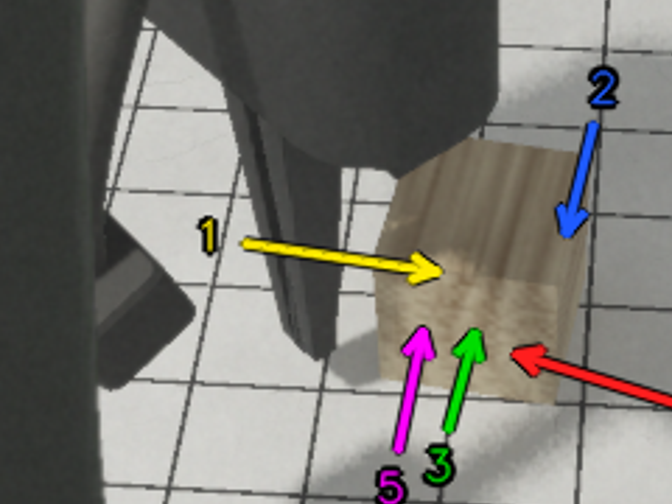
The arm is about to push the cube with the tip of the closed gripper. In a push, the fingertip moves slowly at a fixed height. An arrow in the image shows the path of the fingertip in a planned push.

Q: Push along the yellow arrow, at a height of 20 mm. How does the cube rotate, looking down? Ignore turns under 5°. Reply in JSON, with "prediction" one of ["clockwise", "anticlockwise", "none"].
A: {"prediction": "none"}
